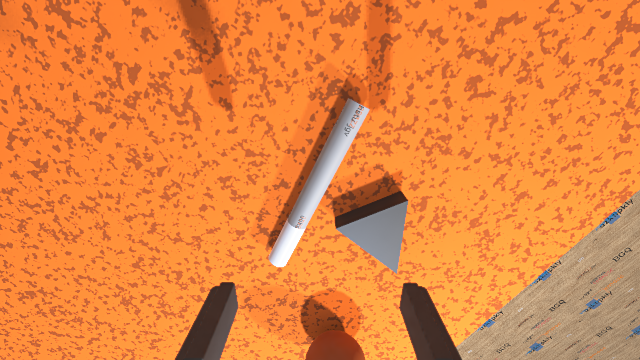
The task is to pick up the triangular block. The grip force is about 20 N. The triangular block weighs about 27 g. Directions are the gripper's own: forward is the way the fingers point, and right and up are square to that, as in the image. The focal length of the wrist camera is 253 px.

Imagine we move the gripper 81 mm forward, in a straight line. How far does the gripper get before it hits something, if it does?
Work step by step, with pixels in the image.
Path of the gripper's tip: (318, 295) to (319, 215)
Height above the table: 83 mm to 2 mm
After 67 mm, a finger hits the triangular block at (376, 215).
Answer: About 67 mm

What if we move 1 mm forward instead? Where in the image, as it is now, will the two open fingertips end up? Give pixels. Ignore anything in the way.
(237, 293) and (400, 294)

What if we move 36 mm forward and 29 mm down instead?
(258, 284) and (379, 285)

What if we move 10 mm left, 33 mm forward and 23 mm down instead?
(240, 280) and (365, 281)

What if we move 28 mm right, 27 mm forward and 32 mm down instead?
(298, 298) and (424, 299)

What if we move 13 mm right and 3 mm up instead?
(262, 291) and (427, 291)

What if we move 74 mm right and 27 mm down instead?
(378, 332) and (529, 333)

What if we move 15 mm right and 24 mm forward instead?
(275, 262) and (414, 262)

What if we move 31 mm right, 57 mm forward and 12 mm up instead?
(304, 217) and (423, 218)
